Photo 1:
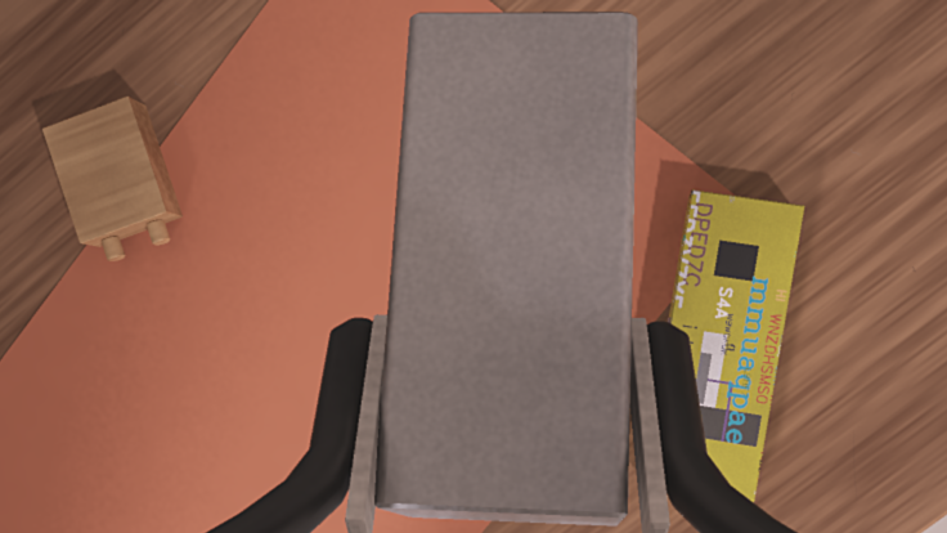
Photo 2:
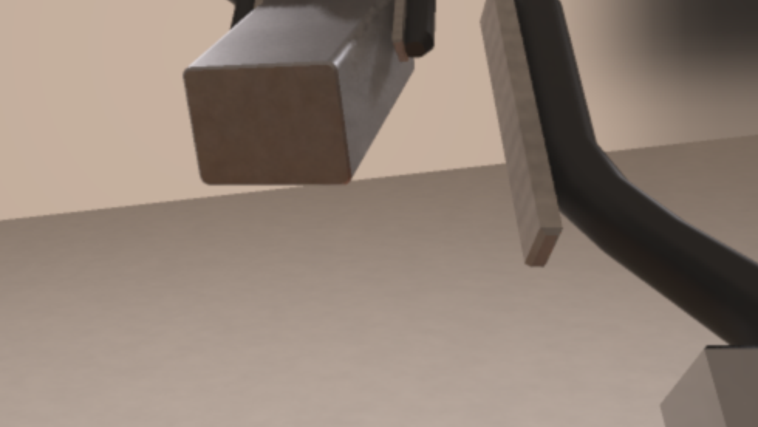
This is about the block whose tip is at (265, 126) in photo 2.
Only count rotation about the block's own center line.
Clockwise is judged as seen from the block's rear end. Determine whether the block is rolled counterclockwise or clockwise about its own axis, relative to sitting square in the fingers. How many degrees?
Counterclockwise, 5°
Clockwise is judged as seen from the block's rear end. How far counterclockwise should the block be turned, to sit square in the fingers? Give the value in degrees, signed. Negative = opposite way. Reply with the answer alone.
-5
